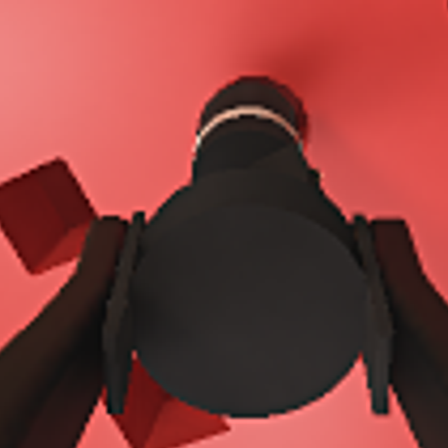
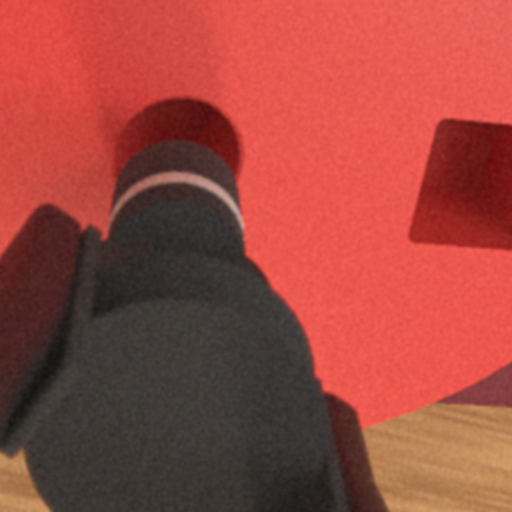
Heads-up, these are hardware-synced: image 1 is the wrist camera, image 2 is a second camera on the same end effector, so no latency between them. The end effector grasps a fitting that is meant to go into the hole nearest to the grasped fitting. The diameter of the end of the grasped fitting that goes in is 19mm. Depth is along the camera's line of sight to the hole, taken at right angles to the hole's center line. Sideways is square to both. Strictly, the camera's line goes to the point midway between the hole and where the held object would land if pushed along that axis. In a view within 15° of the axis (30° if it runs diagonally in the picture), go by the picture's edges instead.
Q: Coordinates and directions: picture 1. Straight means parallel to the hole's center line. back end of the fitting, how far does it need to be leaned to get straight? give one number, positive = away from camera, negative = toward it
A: +5.2°
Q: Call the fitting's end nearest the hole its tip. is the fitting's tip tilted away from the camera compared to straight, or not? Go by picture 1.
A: yes
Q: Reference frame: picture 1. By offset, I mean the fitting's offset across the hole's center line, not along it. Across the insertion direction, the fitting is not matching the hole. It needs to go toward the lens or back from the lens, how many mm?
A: Back from the lens, 2.5 mm.
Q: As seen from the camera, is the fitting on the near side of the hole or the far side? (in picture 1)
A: near
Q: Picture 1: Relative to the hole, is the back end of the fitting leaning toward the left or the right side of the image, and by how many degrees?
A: Toward the right side, 8.9 degrees
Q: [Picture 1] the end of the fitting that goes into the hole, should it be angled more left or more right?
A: right
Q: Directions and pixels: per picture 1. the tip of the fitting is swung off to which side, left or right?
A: left
